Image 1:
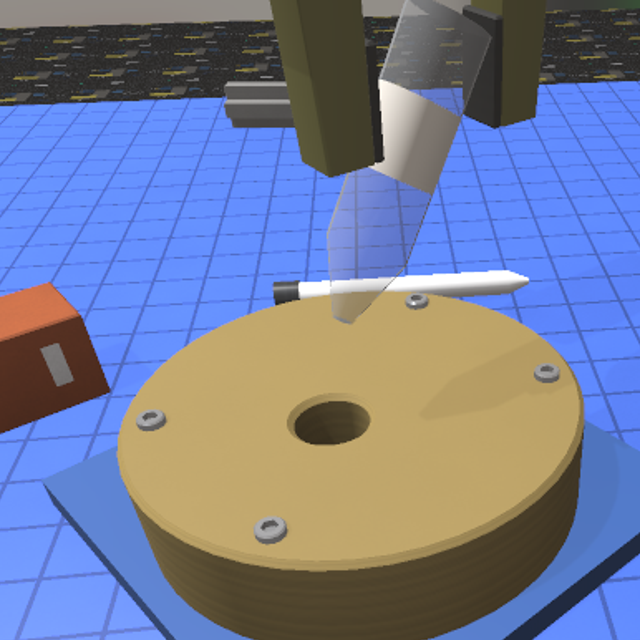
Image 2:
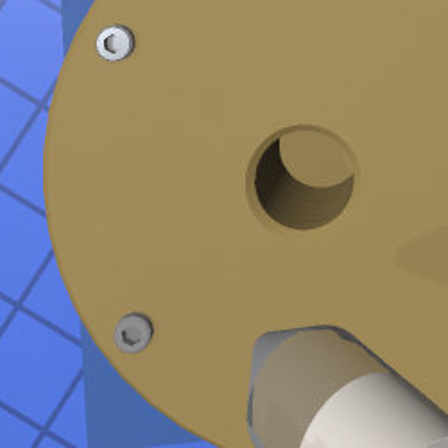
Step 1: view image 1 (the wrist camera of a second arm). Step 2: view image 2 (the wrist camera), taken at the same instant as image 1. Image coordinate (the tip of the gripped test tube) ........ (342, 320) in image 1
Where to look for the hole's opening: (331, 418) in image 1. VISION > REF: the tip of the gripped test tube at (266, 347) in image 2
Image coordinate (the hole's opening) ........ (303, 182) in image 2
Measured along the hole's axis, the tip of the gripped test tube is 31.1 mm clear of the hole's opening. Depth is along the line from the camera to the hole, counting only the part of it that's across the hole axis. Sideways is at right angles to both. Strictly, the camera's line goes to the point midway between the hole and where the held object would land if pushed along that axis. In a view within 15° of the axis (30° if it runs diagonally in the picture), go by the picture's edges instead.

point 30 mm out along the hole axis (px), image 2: (270, 249)
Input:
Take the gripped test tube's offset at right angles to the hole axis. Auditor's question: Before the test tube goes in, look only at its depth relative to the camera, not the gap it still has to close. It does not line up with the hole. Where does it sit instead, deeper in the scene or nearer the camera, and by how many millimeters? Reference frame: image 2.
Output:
Deeper in the scene, 12 mm
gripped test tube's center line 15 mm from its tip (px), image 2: (312, 396)
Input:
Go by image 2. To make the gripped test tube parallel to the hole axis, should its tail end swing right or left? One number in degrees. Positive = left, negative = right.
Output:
29
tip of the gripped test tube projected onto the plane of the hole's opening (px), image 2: (301, 255)
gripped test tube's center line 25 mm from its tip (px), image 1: (386, 194)
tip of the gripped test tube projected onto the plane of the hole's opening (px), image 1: (360, 444)
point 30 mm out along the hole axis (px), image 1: (310, 300)
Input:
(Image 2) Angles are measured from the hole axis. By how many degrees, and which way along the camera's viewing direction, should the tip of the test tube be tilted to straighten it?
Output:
15° toward the camera
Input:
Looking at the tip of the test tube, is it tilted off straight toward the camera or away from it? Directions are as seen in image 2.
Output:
Away
